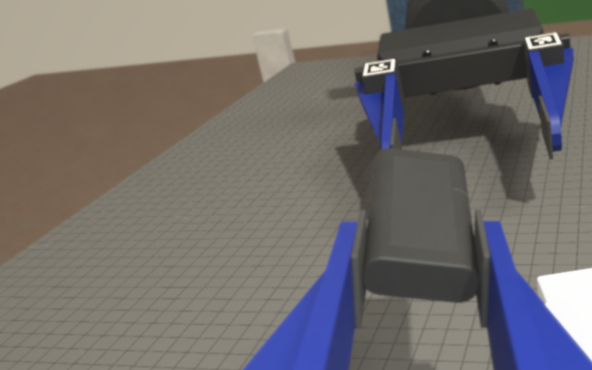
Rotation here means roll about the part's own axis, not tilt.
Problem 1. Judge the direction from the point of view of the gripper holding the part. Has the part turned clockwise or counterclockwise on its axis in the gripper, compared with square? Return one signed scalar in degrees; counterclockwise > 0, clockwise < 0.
-8

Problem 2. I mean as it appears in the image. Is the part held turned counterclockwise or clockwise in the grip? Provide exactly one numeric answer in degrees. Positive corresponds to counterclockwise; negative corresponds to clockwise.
-8
